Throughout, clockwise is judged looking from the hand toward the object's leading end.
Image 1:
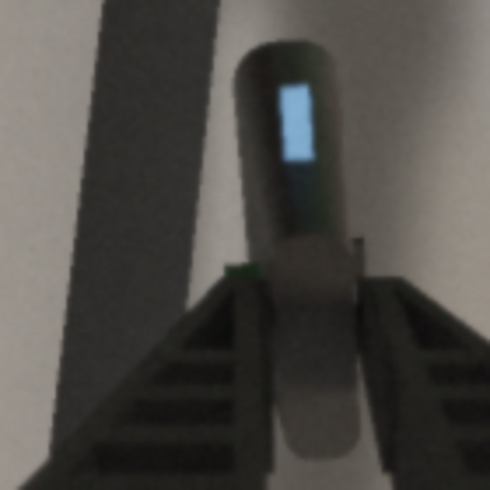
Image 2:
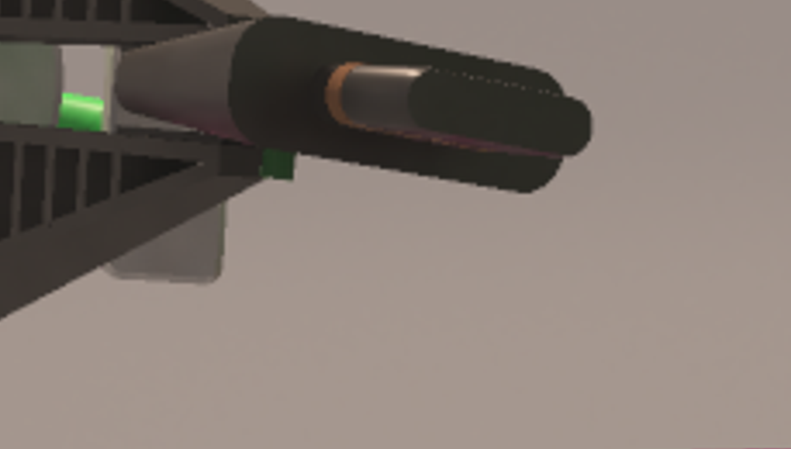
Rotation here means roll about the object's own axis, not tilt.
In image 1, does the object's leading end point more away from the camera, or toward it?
away
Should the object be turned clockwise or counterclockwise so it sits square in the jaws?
clockwise
